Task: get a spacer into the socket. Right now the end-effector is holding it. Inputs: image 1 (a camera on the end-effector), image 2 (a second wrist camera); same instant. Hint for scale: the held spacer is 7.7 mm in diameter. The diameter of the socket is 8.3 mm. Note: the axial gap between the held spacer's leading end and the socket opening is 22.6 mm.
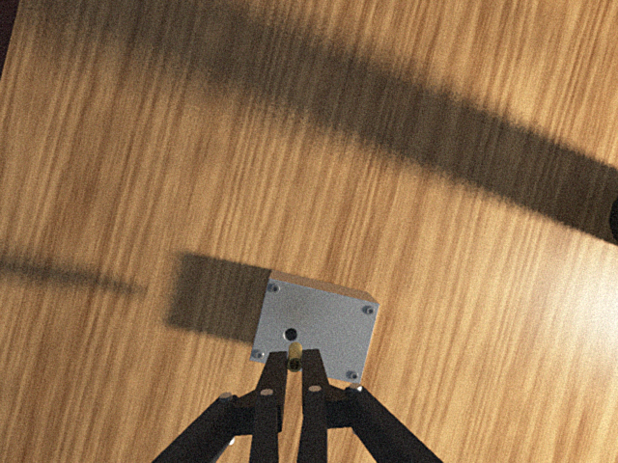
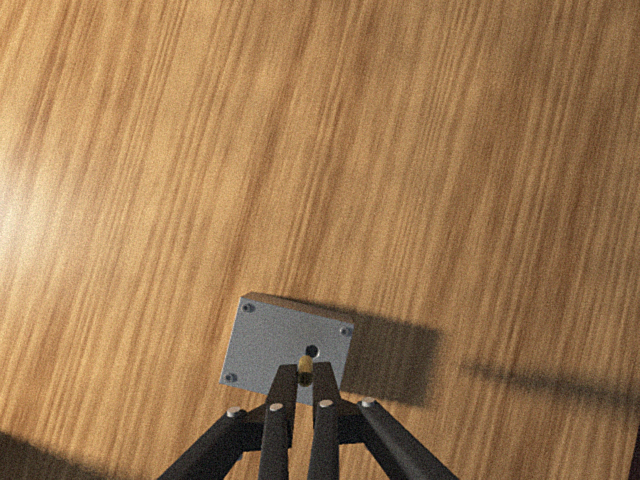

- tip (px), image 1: x=295, y=348
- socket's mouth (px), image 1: x=290, y=334
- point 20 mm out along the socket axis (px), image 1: x=290, y=346
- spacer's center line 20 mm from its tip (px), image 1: x=294, y=361
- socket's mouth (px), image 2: x=312, y=351
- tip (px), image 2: x=305, y=362
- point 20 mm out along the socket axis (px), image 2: x=311, y=361
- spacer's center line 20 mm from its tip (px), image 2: x=305, y=376
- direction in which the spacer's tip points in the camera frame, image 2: [-0.02, 0.01, 1.00]
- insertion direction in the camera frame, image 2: [-0.01, 0.05, 1.00]
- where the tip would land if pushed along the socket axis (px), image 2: x=307, y=351
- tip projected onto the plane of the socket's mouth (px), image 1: x=295, y=335
